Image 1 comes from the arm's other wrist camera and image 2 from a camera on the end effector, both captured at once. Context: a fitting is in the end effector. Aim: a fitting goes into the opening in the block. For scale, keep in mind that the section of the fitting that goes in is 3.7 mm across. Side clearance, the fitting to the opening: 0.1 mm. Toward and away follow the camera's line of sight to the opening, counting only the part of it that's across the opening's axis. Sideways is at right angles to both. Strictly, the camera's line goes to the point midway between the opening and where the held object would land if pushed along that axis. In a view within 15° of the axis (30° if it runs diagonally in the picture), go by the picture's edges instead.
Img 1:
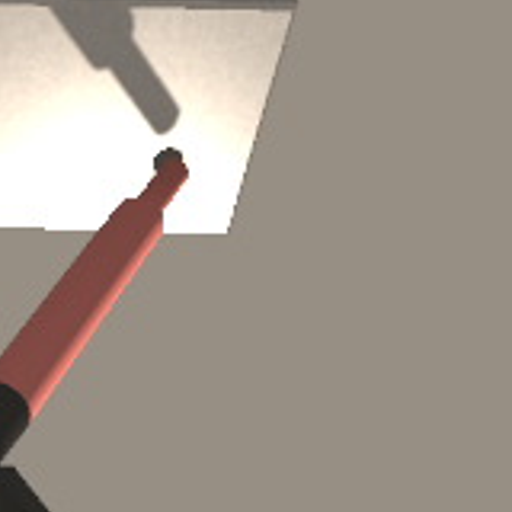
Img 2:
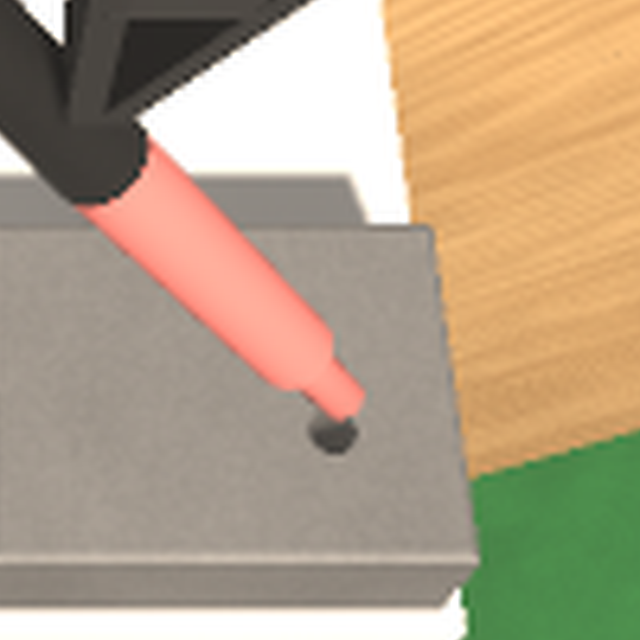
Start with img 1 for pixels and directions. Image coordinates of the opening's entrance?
[168, 161]

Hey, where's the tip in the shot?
[174, 171]

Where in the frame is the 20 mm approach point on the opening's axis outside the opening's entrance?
[193, 248]

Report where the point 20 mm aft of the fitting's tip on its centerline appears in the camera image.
[113, 255]

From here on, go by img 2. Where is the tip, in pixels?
[341, 397]

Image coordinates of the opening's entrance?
[332, 431]

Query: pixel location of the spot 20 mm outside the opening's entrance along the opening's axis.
[384, 331]

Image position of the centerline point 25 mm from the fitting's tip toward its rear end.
[233, 290]

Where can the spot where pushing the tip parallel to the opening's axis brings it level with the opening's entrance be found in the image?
[330, 418]

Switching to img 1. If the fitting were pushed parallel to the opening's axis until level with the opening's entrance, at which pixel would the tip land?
[169, 153]

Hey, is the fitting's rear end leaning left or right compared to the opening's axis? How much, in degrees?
26° left

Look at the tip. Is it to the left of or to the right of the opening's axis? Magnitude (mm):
0.4 mm right

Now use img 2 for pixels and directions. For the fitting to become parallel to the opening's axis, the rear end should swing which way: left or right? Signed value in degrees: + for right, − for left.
23

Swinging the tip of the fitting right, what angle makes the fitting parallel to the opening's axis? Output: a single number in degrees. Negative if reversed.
-23

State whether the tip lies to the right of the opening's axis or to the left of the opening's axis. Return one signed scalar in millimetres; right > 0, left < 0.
-0.6
